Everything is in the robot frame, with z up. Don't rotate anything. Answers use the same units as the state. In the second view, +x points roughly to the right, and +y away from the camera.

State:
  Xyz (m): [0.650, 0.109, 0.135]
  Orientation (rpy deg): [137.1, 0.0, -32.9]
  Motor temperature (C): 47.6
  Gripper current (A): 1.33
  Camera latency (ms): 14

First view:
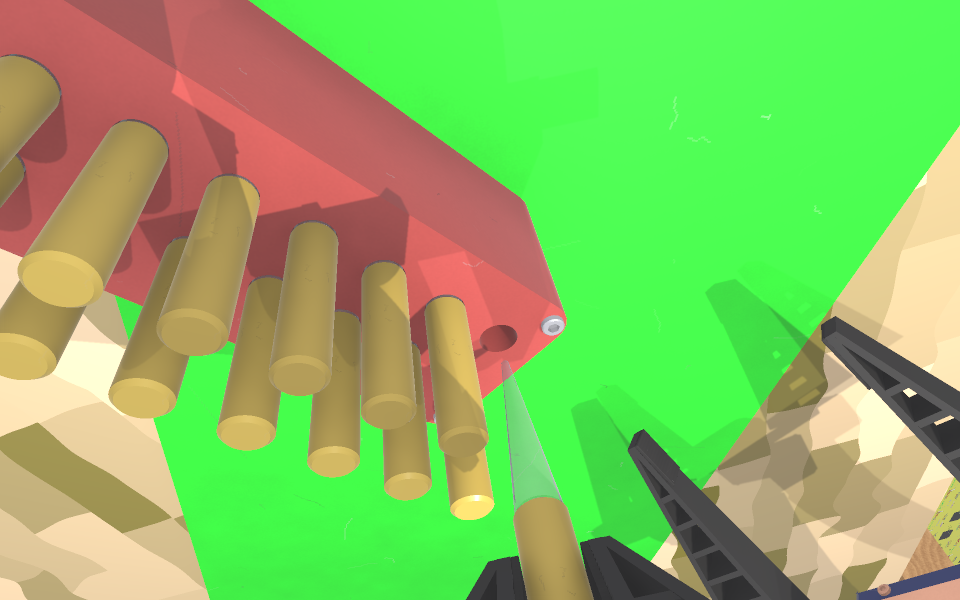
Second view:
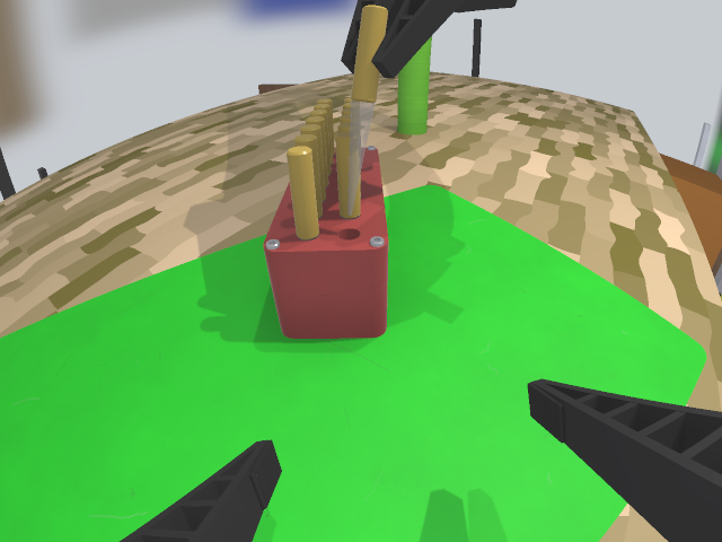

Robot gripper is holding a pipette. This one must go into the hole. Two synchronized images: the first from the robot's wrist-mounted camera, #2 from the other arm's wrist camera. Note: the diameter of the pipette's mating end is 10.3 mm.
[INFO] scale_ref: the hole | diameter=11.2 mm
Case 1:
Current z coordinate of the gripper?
0.135 m
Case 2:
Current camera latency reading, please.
14 ms
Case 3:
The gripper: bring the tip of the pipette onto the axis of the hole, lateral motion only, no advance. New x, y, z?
[0.649, 0.108, 0.135]
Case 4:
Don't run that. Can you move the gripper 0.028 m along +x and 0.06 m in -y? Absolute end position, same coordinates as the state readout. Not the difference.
[0.678, 0.049, 0.135]
